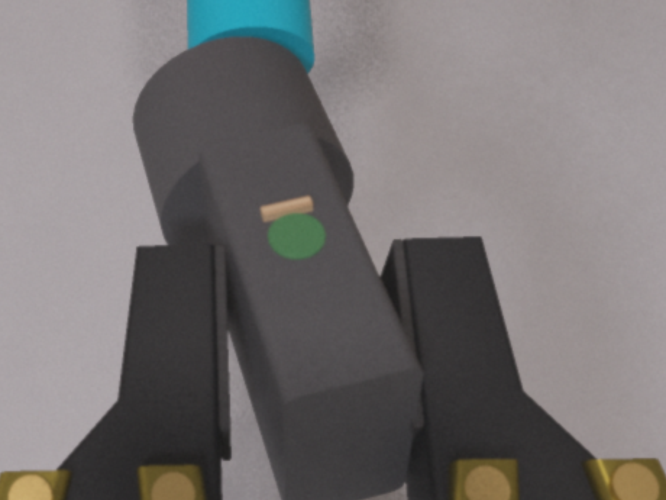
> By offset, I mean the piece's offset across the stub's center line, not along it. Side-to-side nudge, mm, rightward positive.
4.7 mm

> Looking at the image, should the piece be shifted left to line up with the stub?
No

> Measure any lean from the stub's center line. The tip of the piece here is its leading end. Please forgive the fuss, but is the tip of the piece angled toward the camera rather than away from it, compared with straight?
No

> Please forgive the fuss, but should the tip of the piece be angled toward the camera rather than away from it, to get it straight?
Yes

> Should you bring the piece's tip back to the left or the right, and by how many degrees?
The right, 13°

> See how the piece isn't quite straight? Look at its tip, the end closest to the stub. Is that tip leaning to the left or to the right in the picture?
Left

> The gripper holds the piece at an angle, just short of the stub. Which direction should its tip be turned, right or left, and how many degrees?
Right, 13 degrees

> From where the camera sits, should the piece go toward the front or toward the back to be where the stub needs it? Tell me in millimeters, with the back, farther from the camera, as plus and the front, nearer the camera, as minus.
-2.5 mm

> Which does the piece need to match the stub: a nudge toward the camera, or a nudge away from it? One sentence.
It needs a nudge toward the camera.

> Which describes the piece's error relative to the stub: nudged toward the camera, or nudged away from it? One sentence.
It's nudged away from the camera.
